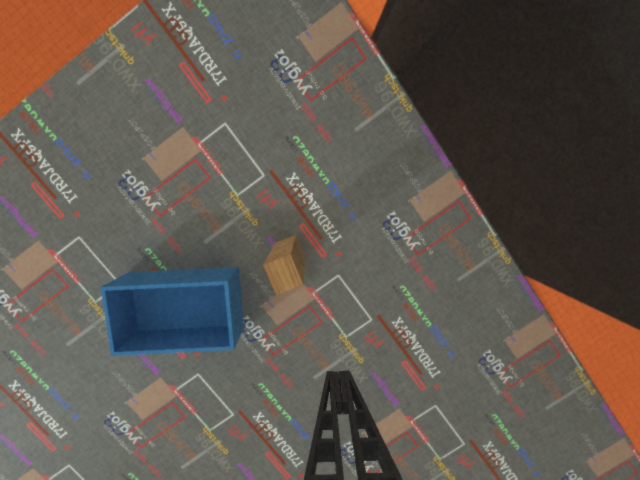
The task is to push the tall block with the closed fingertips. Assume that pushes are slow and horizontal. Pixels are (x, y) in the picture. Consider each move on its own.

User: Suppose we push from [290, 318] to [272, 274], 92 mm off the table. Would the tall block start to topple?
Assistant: Yes.

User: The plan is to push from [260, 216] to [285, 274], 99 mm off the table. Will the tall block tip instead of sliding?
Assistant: Yes.
